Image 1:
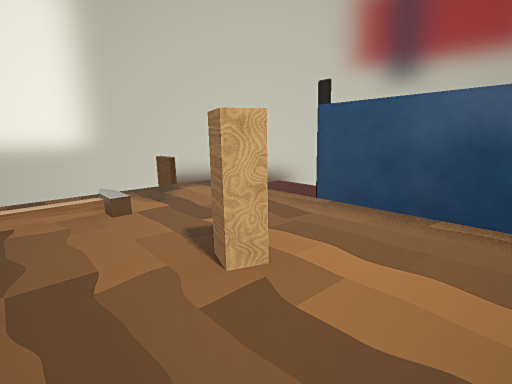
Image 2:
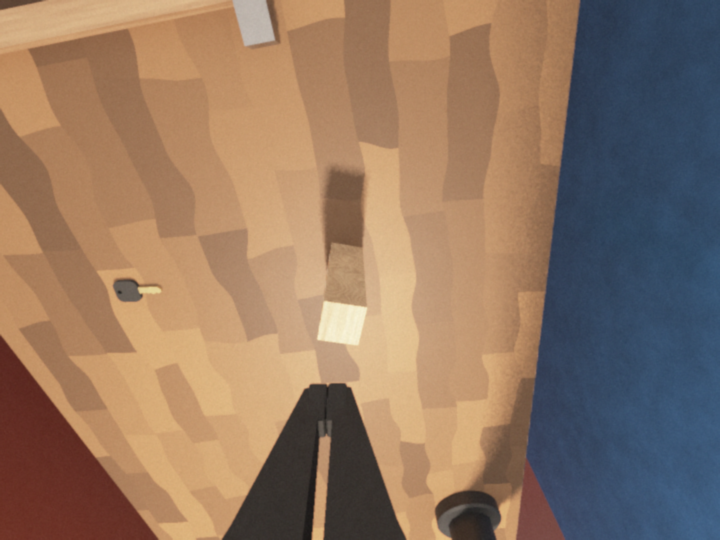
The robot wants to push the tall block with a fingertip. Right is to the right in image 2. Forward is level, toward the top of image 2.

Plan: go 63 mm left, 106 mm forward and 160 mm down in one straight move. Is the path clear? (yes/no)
yes
